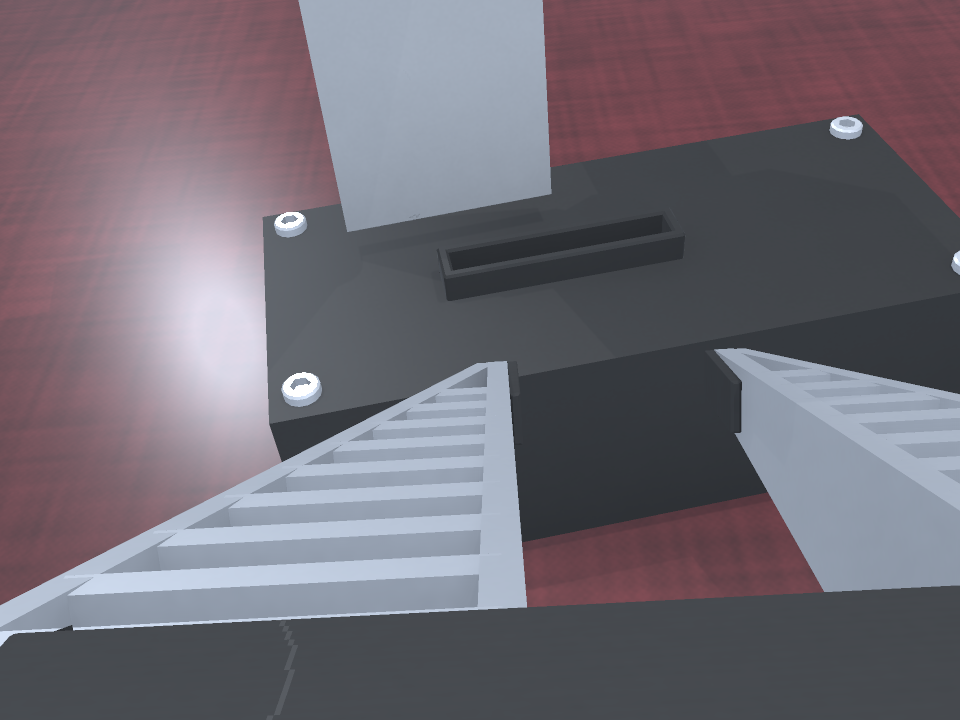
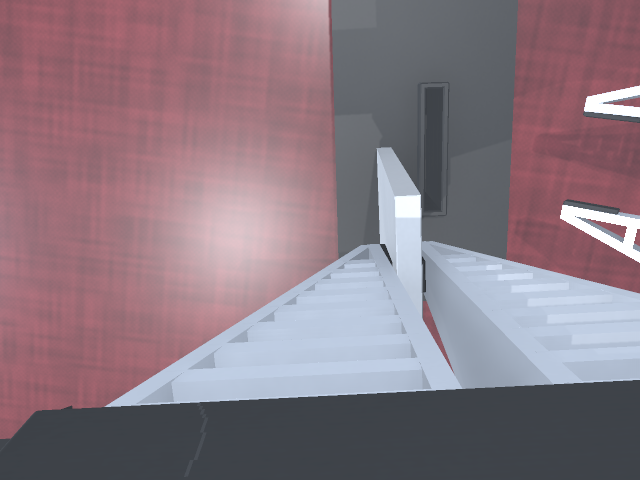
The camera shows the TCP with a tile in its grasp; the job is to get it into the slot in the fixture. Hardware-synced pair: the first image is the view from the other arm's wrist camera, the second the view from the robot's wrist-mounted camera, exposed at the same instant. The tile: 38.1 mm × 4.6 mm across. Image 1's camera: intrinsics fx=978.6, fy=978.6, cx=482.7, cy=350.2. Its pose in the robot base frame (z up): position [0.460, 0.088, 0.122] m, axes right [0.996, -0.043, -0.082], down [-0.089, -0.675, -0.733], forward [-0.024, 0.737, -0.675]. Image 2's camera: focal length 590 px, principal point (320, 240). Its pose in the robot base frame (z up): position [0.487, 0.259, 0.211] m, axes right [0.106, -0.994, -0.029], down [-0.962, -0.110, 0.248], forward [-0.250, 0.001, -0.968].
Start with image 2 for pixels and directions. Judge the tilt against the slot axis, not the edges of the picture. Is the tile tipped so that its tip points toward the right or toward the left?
Its tip points toward the right.
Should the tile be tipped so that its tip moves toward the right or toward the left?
Its tip should move toward the left.
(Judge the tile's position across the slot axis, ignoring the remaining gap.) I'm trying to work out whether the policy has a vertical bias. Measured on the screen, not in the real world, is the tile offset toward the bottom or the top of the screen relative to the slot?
Bottom
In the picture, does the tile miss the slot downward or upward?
It misses downward in the picture.
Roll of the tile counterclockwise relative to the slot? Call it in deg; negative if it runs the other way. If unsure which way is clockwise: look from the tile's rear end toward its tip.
1.4
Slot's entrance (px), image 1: (560, 240)
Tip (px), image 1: (448, 207)
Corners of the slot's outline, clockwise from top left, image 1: (448, 250), (662, 212), (672, 229), (453, 268)
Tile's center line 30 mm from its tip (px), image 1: (428, 52)
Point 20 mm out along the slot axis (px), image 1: (556, 139)
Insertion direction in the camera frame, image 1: [0.08, 0.73, 0.68]
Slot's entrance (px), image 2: (433, 151)
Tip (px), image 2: (385, 206)
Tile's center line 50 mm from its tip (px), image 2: (395, 244)
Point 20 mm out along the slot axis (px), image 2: (444, 158)
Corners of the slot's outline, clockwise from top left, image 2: (426, 88), (443, 88), (441, 210), (424, 211)
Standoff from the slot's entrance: 0.3 mm
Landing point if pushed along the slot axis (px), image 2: (385, 205)
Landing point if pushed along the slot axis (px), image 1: (448, 208)
